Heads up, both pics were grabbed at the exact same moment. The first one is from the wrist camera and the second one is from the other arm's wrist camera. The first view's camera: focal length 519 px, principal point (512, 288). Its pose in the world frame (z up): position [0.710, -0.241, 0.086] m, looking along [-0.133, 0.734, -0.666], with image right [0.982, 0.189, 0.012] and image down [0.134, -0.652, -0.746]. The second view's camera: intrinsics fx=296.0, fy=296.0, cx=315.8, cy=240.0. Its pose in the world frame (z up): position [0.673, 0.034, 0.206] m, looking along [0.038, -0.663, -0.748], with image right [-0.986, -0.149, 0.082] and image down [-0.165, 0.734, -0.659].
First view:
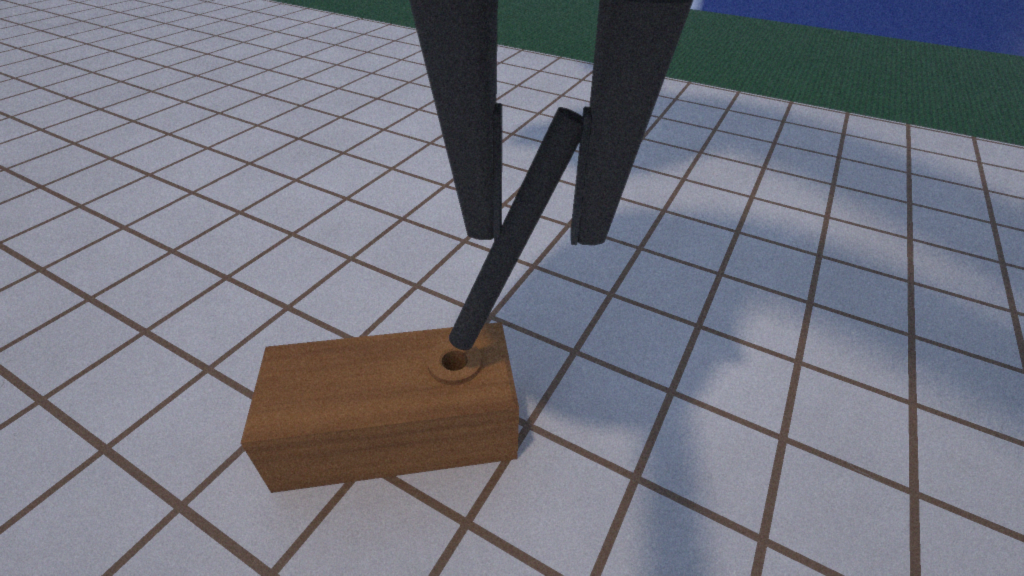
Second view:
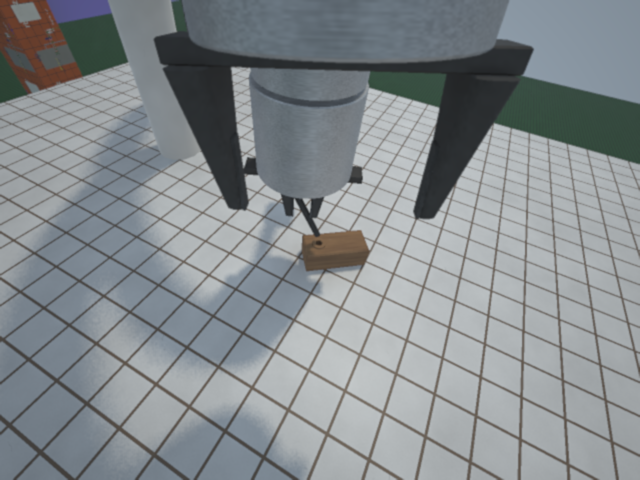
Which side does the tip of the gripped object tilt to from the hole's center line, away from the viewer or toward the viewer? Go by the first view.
toward

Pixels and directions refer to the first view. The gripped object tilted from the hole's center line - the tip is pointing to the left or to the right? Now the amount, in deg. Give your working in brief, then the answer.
Tip at (461, 340)
50 mm back along its center line: (553, 156)
If it were straight, that would be at (445, 144)
The difference has a component of 108.7 px to the right
At about 5.56 px/mm, that's 108.7 / 5.56 = 19.6 mm
Its upper end leans asin(19.6 / 50) = 23° that way, so its tip points to the left
=> 23 degrees left

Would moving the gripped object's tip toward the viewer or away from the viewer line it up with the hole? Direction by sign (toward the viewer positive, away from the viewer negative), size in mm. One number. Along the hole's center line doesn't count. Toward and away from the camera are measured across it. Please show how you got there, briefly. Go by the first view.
The first view: tip at (461, 340), hole at (454, 359)
The second view: tip at (317, 234), hole at (319, 242)
Let g be the gap along the axis, d the offset away from the first view's camera, and s the offset to the right in the first view
s ≈ 2.0 mm
In the first view it looks 4.2 mm out along the axis: 0.65 g + 0.76 d - 0.01 s = 4.2
In the second view it looks 7.5 mm out along the axis: 0.66 g - 0.72 d - 0.22 s = 7.5
Solving: g = 9.4 mm, d = -2.5 mm
=> -2.5
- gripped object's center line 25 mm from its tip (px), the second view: (309, 218)
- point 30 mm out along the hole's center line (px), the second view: (321, 221)
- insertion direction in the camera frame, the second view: [-0.08, 0.66, 0.75]
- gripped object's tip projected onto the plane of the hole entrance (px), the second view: (316, 240)
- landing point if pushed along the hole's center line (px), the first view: (463, 365)
